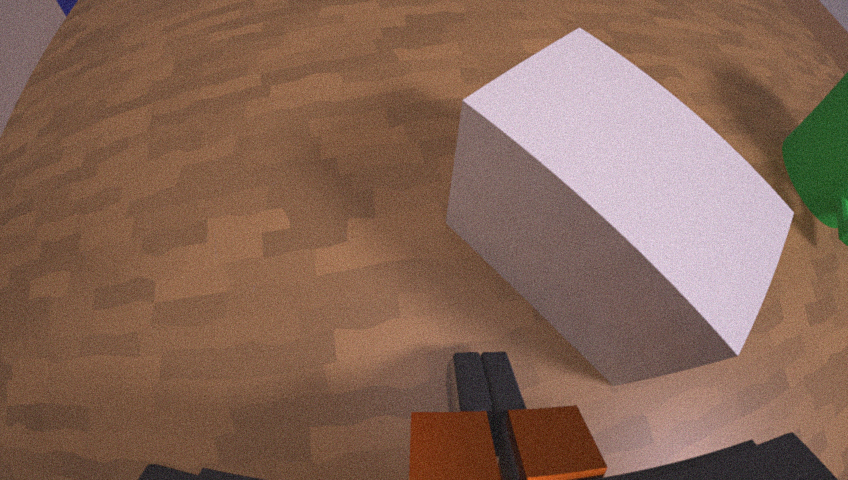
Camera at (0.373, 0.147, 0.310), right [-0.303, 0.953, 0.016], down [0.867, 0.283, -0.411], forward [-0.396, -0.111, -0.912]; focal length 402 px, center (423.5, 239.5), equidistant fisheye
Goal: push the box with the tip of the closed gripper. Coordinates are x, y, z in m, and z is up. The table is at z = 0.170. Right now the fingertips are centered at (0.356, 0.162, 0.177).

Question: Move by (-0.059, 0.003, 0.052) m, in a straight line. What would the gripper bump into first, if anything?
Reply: The box
